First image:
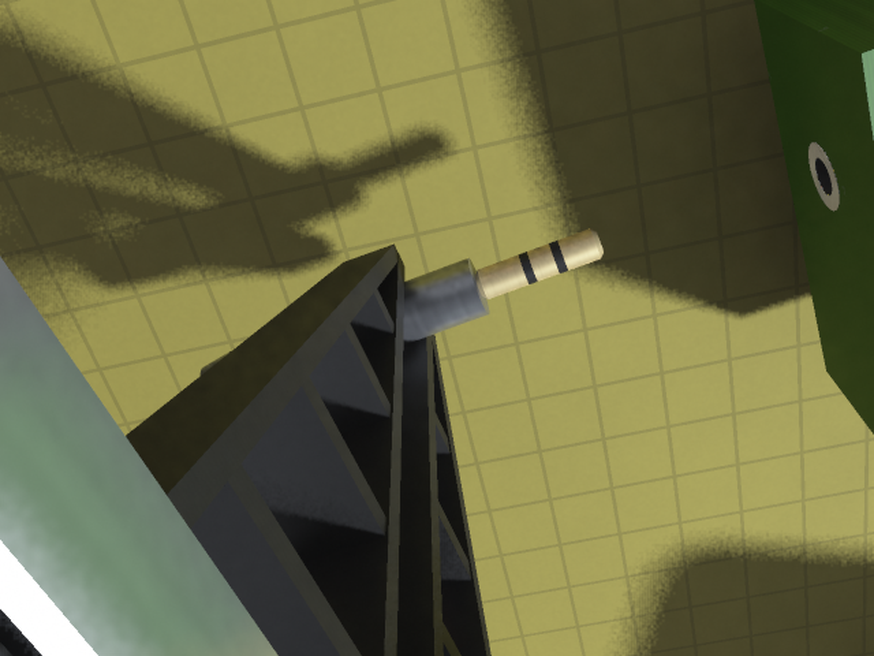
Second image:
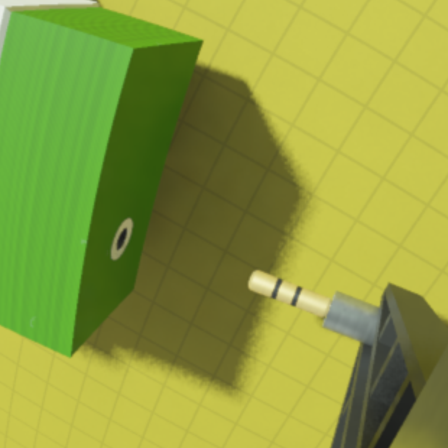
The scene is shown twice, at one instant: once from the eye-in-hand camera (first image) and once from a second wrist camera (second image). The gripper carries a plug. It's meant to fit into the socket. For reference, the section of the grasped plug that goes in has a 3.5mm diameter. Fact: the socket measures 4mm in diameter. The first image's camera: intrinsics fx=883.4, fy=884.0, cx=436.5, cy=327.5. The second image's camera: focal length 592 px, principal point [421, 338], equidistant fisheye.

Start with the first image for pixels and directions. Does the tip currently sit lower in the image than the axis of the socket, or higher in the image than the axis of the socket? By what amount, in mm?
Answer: 1.2 mm higher

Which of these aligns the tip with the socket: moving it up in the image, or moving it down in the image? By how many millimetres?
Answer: 1.2 mm down

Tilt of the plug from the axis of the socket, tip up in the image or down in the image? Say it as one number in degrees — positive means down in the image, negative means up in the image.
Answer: -1

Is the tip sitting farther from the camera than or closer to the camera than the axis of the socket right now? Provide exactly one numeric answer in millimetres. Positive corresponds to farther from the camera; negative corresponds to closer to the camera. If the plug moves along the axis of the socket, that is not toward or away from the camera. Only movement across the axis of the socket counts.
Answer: 3.2

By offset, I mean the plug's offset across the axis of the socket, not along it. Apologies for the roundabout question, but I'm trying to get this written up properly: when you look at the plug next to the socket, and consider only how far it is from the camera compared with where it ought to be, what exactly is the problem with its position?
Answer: It's too far from the camera
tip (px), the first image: [599, 241]
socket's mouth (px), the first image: [823, 176]
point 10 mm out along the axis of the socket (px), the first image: [725, 210]
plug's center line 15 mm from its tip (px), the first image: [470, 289]
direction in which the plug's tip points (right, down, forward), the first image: [0.93, -0.33, -0.17]
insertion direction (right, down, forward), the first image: [0.93, -0.32, -0.16]
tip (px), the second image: [251, 278]
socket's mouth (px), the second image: [121, 238]
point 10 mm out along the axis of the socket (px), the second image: [174, 260]
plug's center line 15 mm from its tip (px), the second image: [334, 311]
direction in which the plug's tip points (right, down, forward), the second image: [-0.92, -0.35, -0.19]
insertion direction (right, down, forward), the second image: [-0.91, -0.37, -0.20]
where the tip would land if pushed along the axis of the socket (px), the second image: [130, 230]
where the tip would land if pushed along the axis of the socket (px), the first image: [811, 168]

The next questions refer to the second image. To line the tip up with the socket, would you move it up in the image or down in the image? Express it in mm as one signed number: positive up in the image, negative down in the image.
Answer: -2.0

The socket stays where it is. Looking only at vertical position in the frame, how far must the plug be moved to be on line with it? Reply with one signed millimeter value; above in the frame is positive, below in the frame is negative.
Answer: -2.0 mm
